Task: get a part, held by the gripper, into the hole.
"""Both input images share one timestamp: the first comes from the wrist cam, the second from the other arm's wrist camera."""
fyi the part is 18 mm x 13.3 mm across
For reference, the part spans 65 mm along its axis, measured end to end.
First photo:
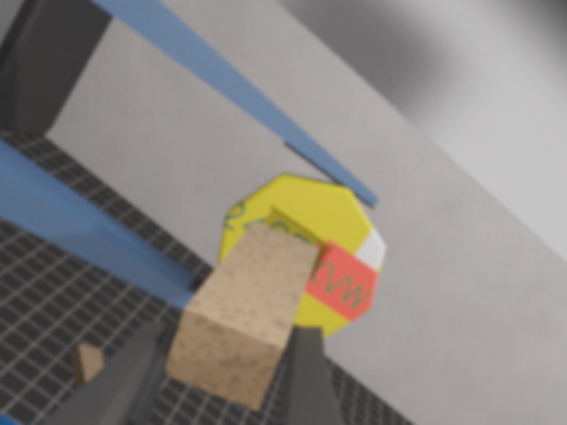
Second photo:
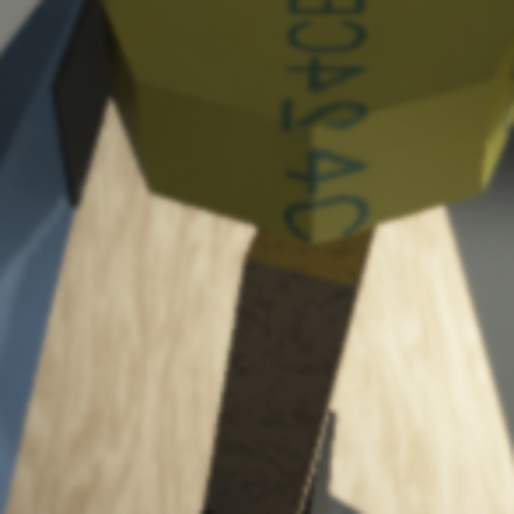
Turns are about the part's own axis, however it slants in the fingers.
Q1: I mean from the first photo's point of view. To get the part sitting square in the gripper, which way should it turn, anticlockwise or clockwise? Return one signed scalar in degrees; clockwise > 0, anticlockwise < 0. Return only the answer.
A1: -21
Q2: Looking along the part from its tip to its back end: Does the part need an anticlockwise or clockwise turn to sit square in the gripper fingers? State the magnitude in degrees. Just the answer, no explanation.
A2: 21 deg clockwise
